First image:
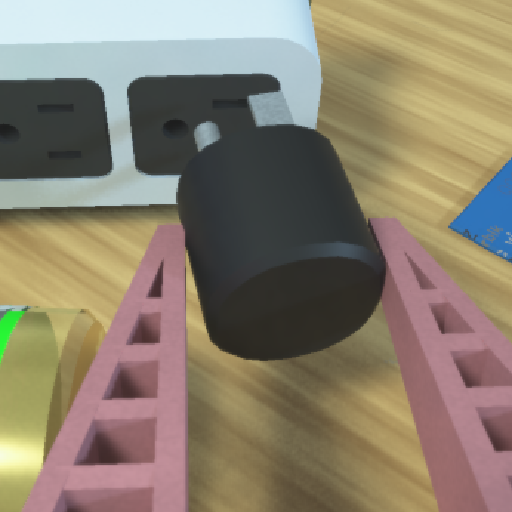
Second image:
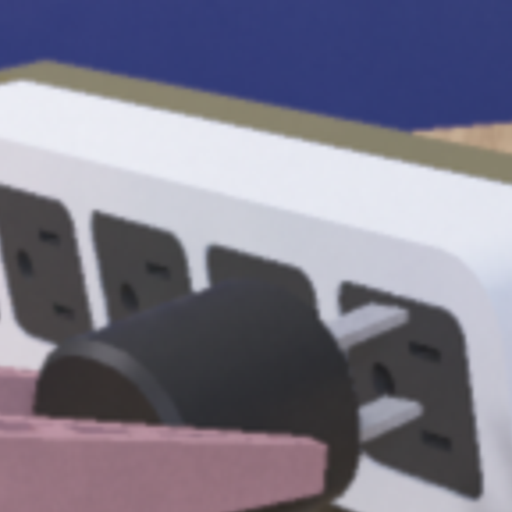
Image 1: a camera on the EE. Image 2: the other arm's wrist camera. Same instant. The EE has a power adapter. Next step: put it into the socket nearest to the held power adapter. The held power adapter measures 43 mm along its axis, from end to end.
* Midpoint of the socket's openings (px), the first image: [204, 128]
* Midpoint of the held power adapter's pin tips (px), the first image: [236, 125]
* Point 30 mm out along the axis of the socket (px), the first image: [209, 242]
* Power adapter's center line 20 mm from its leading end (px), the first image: [262, 202]
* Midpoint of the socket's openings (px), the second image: [408, 390]
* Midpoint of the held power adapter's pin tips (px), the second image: [370, 353]
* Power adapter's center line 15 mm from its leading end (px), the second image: [286, 389]
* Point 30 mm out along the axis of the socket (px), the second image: [219, 455]
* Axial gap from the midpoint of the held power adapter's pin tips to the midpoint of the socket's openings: 9.0 mm
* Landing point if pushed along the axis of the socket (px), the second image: [425, 335]
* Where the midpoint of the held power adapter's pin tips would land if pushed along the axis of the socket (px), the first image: [234, 93]
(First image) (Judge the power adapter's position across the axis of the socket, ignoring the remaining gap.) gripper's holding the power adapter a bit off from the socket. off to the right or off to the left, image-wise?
to the right
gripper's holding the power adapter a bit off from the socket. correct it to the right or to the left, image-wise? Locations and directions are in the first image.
to the left
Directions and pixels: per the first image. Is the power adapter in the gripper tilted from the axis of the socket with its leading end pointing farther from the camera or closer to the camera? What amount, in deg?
1° closer
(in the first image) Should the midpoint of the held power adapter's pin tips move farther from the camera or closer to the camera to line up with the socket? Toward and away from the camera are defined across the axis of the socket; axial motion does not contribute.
Farther
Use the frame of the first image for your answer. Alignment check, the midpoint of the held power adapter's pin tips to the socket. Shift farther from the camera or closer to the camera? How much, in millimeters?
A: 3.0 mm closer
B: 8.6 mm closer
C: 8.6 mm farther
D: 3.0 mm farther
C
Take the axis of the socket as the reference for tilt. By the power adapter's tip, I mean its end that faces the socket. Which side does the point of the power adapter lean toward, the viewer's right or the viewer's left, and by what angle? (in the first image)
The viewer's left, 10°
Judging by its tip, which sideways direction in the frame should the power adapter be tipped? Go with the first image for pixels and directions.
Right
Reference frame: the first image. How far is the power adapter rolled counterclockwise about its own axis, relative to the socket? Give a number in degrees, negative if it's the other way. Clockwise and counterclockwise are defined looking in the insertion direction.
1
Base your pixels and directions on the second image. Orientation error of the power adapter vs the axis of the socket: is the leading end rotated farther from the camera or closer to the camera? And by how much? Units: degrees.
9° farther
